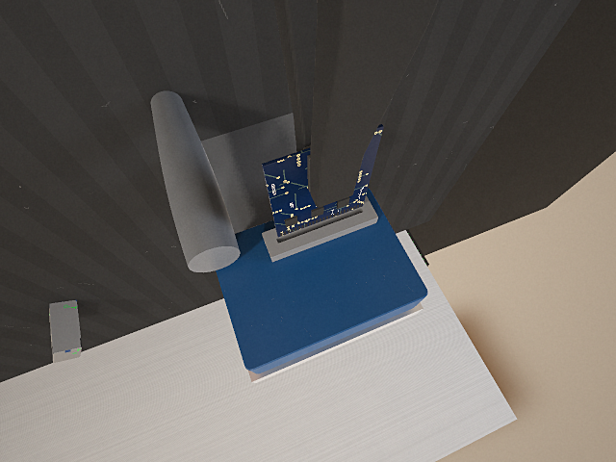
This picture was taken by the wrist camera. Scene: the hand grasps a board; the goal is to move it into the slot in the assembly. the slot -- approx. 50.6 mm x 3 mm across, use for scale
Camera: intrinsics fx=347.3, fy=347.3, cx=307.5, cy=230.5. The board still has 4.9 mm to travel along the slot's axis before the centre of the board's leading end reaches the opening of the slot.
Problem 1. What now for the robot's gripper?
It's lined up and straight, so push it straight in.

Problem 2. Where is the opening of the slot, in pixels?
(320, 225)

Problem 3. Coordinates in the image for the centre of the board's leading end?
(320, 220)

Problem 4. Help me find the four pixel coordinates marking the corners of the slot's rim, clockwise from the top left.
(276, 238), (361, 207), (363, 211), (278, 243)

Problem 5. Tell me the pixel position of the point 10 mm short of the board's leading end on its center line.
(321, 211)

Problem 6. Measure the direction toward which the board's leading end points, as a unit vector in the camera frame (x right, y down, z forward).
[0.01, 0.43, 0.90]

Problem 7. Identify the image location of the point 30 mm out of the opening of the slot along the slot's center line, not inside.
(321, 196)

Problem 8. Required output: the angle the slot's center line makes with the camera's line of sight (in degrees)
27

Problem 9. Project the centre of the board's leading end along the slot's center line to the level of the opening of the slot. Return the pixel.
(320, 224)

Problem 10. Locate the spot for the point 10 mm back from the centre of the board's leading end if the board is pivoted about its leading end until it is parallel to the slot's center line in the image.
(321, 211)
